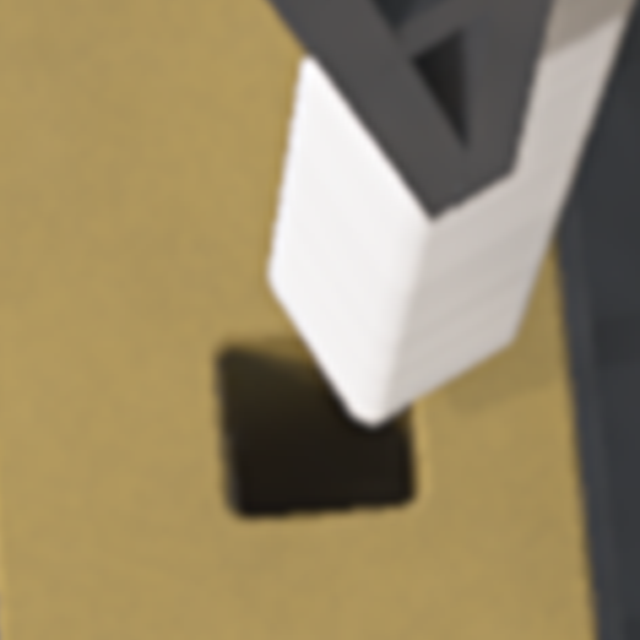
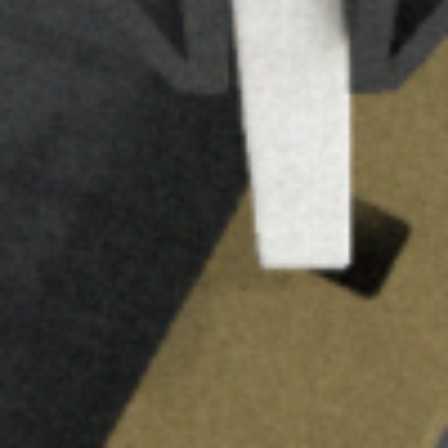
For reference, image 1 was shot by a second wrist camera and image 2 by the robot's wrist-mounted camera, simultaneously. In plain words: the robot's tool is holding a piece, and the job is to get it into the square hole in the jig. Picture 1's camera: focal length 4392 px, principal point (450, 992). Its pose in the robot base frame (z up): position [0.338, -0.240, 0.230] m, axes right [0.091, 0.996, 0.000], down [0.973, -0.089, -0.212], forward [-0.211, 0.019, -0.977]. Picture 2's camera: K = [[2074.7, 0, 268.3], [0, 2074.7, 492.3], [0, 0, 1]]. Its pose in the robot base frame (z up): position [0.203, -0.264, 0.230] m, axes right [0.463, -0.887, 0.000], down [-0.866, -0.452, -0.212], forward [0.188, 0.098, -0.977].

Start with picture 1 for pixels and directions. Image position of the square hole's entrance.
(319, 422)
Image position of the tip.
(395, 300)
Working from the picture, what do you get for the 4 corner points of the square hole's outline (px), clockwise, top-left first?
(215, 339), (406, 322), (424, 505), (230, 522)
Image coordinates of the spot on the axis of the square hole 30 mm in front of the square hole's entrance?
(297, 171)
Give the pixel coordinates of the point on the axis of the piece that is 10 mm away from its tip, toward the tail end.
(412, 230)
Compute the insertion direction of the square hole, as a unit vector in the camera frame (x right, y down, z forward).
[0.00, 0.21, 0.98]
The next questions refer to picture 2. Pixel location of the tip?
(304, 225)
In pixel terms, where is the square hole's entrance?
(351, 242)
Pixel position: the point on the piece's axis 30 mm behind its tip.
(295, 69)
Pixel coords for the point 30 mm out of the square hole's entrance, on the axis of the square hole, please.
(365, 126)
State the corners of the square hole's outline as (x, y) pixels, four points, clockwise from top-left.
(332, 183), (413, 223), (372, 301), (290, 260)
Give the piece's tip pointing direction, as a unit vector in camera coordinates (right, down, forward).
[0.04, 0.31, 0.95]
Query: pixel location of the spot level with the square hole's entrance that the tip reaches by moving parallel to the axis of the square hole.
(303, 249)
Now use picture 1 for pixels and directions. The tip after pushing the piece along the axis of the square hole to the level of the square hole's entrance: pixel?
(397, 356)
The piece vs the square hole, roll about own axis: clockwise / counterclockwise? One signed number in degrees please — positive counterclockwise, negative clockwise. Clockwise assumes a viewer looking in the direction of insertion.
28
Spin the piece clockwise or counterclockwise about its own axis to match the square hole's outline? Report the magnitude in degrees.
Clockwise, 28 degrees
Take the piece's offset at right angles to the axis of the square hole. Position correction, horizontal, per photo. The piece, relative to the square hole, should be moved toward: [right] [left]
Left
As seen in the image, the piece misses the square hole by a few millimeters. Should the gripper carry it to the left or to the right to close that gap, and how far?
To the left, 3.9 mm
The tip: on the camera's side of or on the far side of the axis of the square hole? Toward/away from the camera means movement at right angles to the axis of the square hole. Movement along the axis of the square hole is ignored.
Far side
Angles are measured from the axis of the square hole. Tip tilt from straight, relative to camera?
4° away from the camera.
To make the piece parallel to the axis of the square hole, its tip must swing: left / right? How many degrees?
Right, 5 degrees
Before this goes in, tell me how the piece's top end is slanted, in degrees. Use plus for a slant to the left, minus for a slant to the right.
-5°
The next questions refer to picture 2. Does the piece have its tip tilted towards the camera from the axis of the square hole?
Yes
